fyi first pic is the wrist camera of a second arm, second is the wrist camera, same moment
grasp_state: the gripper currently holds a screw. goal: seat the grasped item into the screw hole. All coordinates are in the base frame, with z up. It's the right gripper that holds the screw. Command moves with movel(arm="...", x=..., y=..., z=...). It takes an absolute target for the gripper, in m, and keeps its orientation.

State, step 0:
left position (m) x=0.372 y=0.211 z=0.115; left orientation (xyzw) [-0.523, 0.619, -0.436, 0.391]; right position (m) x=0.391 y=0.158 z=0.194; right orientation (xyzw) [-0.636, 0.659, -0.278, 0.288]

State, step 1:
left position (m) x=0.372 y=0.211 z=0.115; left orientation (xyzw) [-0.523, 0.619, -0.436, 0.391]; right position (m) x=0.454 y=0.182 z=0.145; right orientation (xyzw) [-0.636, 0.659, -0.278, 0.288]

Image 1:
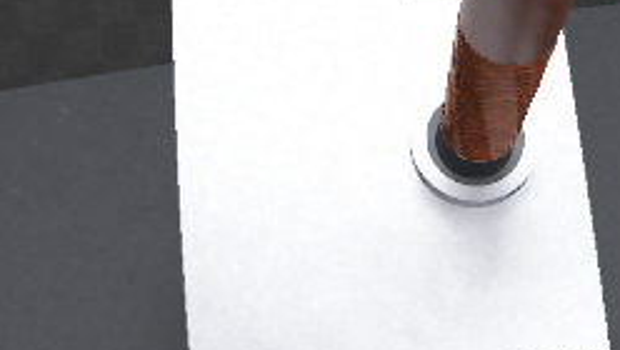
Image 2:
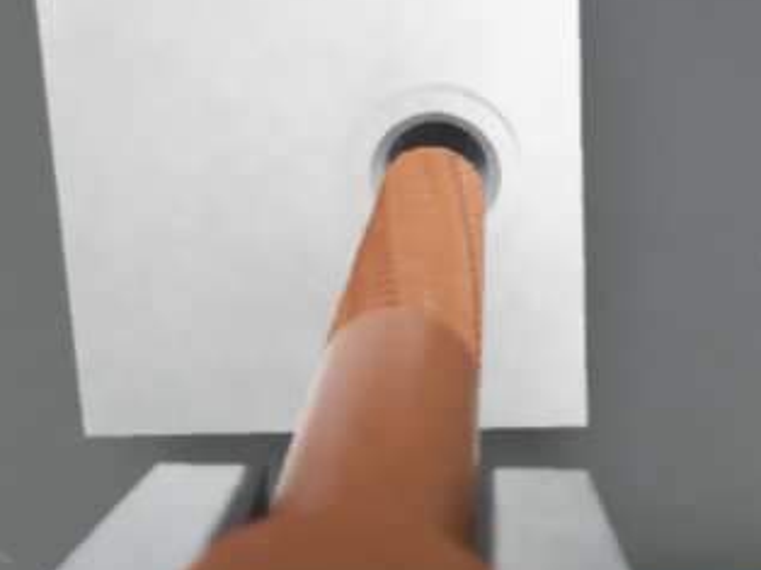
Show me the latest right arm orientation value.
[-0.636, 0.659, -0.278, 0.288]
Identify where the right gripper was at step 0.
x=0.391 y=0.158 z=0.194
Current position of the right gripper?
x=0.454 y=0.182 z=0.145
